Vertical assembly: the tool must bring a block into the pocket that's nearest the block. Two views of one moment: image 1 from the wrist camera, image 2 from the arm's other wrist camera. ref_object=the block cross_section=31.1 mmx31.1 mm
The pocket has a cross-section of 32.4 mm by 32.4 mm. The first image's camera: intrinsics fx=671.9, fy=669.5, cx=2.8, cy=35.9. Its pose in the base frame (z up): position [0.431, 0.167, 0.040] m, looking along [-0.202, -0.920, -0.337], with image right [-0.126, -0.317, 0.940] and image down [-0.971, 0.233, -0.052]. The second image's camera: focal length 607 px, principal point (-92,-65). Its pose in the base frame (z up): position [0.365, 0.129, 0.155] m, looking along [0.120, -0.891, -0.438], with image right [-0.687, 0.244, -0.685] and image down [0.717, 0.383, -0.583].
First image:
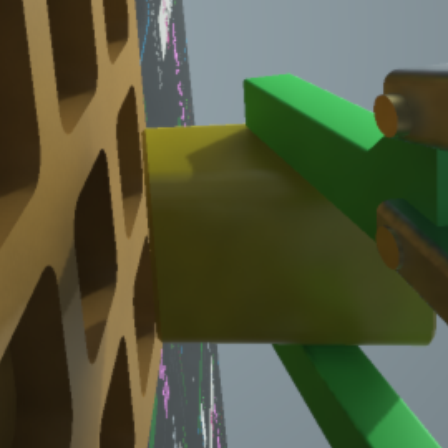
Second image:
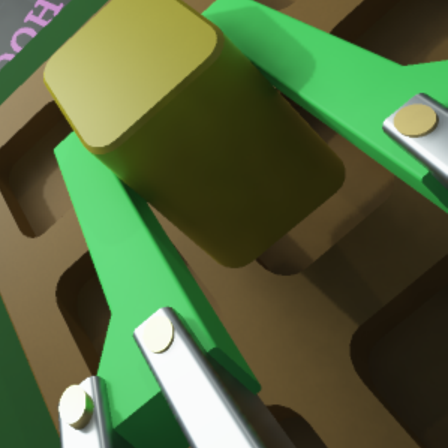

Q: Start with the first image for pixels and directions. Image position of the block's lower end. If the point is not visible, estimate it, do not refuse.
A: (148,227)
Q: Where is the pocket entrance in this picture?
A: (98,249)
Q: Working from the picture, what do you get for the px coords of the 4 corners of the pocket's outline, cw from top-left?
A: (105,139), (119,277), (90,380), (70,212)
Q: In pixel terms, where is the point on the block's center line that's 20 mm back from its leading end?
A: (261,225)
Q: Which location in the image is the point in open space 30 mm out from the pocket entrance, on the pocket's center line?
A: (264,258)
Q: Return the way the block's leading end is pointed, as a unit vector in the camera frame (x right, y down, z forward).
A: [-0.98, 0.08, 0.19]
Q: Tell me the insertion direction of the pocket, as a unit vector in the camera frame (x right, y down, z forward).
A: [-0.94, 0.05, 0.34]
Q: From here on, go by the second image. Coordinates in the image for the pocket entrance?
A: (279,174)
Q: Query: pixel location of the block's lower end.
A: (241,173)
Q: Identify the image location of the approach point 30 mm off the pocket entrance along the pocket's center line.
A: (215,111)
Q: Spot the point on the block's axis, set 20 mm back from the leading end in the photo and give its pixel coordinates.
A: (187,121)
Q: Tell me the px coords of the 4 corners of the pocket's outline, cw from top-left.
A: (176,169), (277,78), (410,179), (281,289)
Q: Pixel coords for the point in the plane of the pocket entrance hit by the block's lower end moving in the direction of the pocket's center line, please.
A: (262,192)
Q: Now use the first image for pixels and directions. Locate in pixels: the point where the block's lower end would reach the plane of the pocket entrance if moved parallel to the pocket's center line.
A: (95,225)
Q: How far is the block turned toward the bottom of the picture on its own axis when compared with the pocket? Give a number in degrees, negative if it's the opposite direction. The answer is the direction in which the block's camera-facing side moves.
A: -1.0
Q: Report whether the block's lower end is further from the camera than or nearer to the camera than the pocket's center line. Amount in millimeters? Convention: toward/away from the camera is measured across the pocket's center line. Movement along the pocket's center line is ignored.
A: 3.2 mm nearer
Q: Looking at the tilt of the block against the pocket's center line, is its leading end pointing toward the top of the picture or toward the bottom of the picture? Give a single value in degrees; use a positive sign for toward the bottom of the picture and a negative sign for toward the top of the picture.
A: 3.7
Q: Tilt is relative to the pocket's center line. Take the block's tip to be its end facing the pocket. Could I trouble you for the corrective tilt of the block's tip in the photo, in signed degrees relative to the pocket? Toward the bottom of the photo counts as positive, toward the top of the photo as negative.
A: -3.7°
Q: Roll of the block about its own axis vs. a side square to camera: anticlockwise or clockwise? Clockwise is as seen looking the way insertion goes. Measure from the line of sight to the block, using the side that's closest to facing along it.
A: Anticlockwise
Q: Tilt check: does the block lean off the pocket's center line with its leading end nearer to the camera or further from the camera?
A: Nearer
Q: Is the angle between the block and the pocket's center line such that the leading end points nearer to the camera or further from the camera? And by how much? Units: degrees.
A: 7.7° nearer
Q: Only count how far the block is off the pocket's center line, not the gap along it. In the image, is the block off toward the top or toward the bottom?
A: Top
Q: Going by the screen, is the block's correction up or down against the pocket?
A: The correction is down on the screen.
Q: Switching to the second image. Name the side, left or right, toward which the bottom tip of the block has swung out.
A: right
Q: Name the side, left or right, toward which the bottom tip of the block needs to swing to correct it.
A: left
